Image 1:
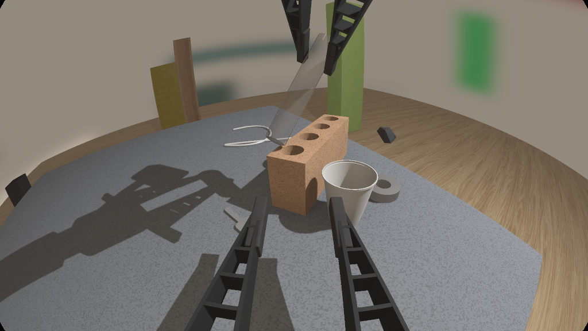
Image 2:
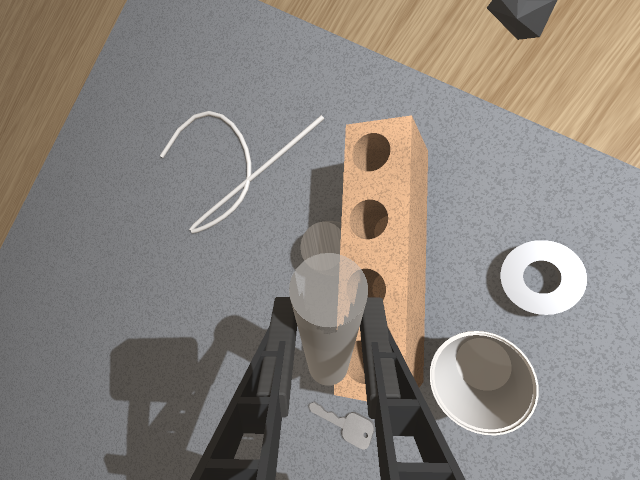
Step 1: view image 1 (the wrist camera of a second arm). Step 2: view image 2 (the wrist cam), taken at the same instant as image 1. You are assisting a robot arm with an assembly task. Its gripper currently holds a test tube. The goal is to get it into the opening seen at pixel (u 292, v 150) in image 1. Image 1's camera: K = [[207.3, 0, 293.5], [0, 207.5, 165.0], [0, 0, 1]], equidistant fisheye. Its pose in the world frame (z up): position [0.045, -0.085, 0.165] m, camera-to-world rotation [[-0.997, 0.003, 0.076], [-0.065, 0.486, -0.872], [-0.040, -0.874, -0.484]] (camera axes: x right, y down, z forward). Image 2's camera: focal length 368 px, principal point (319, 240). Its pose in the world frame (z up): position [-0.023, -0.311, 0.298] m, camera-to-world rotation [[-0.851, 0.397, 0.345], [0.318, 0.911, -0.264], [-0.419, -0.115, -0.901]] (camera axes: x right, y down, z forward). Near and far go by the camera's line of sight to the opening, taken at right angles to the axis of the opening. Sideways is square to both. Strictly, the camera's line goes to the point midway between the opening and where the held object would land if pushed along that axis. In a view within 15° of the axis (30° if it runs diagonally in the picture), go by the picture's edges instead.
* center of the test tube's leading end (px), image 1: (275, 140)
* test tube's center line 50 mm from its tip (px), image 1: (295, 100)
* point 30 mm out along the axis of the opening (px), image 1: (290, 124)
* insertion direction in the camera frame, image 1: [0.04, 0.87, 0.48]
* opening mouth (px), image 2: (363, 361)
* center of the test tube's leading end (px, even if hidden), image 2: (328, 364)
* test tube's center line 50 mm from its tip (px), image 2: (328, 346)
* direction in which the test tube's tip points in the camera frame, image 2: [0.02, 0.48, 0.88]
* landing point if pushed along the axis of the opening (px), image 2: (333, 361)
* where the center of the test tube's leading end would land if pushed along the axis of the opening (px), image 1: (275, 148)
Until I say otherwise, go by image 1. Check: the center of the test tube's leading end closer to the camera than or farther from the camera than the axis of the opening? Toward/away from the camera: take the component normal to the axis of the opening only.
farther
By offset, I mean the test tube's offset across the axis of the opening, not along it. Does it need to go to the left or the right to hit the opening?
right
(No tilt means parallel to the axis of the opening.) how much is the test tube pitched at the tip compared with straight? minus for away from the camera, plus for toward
+10°
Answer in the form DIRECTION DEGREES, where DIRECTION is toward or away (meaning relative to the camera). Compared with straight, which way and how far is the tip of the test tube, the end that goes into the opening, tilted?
toward 10
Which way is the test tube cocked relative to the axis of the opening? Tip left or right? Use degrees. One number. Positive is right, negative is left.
-30
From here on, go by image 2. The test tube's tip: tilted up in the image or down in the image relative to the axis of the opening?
down
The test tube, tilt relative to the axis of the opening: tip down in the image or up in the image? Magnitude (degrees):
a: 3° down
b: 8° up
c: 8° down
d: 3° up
c
